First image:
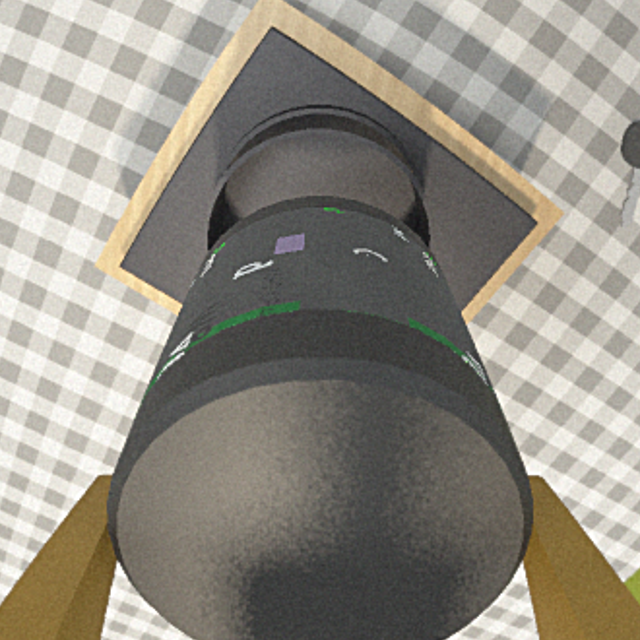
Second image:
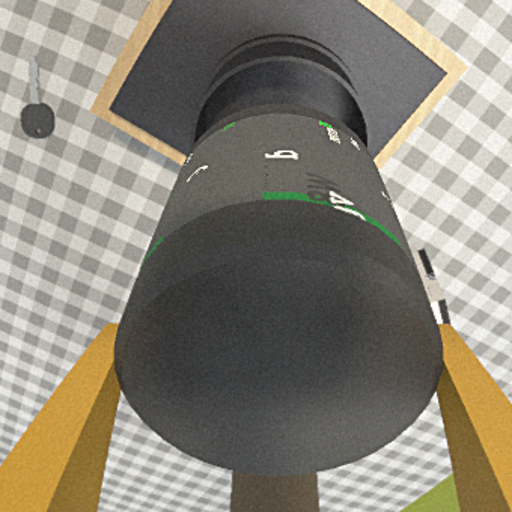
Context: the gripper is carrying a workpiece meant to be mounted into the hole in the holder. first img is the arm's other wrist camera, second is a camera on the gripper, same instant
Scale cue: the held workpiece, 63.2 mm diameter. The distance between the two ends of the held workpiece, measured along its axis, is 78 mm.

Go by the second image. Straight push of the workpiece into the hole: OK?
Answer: Yes. It's lined up and straight, so slide it straight in.
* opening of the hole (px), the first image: (318, 245)
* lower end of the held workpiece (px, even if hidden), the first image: (320, 320)
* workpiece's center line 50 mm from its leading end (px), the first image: (320, 443)
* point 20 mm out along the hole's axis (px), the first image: (318, 267)
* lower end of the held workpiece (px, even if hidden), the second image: (279, 200)
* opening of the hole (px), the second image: (281, 145)
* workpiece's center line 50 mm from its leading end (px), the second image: (278, 299)
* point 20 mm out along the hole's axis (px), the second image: (281, 165)
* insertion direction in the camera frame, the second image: [-0.01, -0.57, 0.82]
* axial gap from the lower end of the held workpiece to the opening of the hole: 51.6 mm
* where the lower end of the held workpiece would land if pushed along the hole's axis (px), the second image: (279, 141)
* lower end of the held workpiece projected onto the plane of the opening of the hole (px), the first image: (320, 249)
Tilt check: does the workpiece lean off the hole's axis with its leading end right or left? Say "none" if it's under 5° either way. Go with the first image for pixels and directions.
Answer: none
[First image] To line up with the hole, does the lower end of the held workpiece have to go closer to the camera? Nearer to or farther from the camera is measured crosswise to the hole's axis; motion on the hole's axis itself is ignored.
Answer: yes
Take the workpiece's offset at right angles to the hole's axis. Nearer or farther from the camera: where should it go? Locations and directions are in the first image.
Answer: nearer
